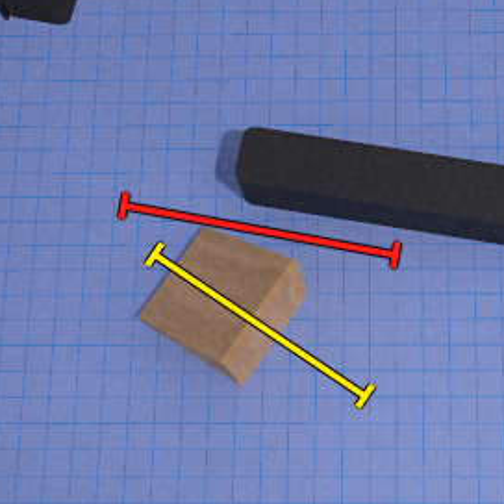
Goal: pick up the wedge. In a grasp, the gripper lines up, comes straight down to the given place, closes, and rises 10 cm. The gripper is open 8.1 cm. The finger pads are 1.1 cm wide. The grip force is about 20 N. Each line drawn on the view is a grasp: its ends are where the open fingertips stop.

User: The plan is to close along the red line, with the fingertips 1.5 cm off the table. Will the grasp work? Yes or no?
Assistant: No
